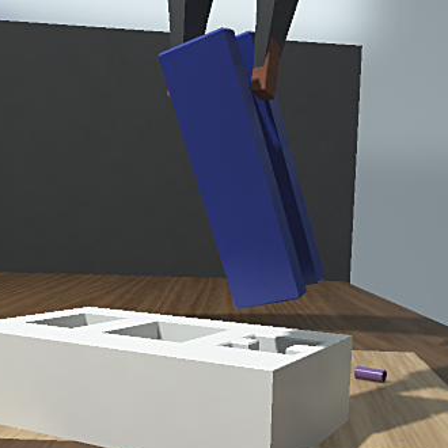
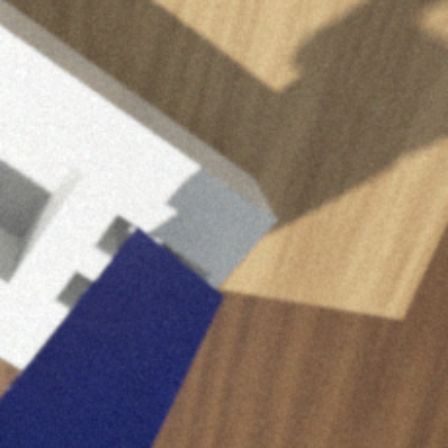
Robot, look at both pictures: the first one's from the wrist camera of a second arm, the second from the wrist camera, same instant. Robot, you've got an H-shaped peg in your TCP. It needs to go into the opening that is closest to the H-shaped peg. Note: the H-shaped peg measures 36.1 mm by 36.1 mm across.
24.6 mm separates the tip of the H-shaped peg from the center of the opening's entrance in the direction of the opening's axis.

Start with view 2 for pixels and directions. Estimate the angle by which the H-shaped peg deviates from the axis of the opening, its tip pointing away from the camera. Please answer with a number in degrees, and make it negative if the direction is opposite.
-1

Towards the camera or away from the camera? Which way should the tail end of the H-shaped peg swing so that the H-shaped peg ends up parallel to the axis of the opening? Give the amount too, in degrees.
towards, 1°

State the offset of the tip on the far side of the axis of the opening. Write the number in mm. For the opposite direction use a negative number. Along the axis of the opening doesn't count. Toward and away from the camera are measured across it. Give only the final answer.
-7.6

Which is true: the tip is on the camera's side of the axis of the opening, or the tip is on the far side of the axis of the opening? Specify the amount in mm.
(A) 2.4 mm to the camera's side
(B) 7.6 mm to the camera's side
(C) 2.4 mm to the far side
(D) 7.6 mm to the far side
B

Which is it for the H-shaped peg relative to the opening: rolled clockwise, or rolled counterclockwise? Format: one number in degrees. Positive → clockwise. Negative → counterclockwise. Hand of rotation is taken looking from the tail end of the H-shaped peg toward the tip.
0

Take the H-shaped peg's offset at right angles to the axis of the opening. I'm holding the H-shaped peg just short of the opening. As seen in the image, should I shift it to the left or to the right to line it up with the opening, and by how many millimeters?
To the left, 6.4 mm

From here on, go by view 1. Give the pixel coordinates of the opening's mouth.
(272, 343)

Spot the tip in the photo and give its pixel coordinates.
(281, 293)

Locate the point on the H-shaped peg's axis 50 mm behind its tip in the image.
(254, 199)

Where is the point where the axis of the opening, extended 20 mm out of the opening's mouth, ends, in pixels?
(273, 304)

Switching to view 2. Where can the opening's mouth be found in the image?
(130, 287)

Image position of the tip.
(149, 295)

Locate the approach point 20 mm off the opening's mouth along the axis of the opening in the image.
(131, 311)

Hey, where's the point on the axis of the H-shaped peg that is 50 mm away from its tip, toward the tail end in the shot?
(99, 372)

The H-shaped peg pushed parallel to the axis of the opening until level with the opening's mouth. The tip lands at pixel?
(146, 266)

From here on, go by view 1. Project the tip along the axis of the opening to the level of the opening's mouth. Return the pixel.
(280, 340)
